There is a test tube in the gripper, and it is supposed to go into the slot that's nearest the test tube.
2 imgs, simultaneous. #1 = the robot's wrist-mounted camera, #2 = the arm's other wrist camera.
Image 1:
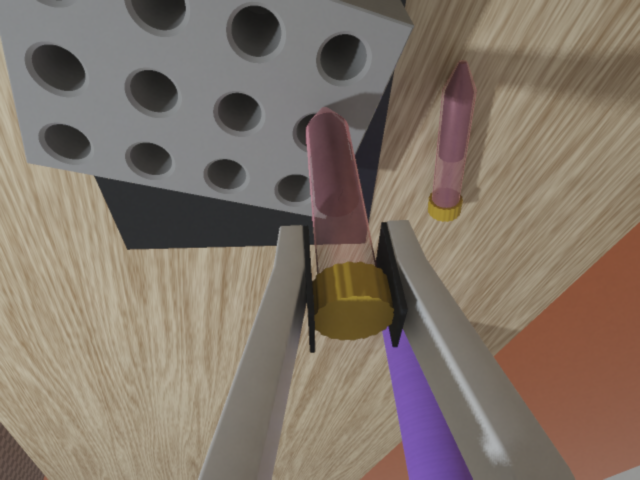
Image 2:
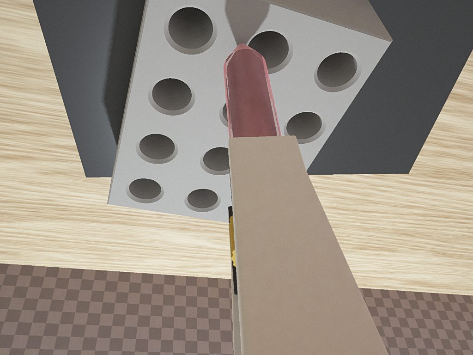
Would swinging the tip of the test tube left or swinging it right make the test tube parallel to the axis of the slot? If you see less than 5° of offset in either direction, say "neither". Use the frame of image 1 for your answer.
neither

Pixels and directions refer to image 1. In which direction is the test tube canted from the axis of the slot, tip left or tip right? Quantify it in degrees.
0.0°

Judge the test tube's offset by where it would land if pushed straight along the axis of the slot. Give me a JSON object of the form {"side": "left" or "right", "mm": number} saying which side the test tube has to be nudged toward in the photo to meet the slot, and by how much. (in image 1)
{"side": "left", "mm": 5}

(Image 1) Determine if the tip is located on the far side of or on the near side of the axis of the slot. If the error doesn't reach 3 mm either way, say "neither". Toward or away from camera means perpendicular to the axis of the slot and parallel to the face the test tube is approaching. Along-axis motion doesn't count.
Near side

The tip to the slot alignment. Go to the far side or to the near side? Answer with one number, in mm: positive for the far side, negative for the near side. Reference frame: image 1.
13
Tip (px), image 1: (324, 111)
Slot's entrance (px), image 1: (317, 133)
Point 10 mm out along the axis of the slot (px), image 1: (318, 145)
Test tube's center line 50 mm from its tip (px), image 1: (333, 175)
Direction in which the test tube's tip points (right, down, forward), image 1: [-0.07, -0.73, 0.68]
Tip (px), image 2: (241, 47)
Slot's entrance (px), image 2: (268, 52)
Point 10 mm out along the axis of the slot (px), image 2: (270, 63)
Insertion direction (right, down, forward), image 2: [-0.07, -0.73, 0.68]
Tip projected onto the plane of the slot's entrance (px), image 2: (241, 46)
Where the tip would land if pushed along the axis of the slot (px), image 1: (324, 109)

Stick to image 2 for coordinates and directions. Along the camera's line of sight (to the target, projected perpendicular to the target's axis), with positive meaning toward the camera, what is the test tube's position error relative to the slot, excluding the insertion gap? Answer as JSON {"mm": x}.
{"mm": 7}
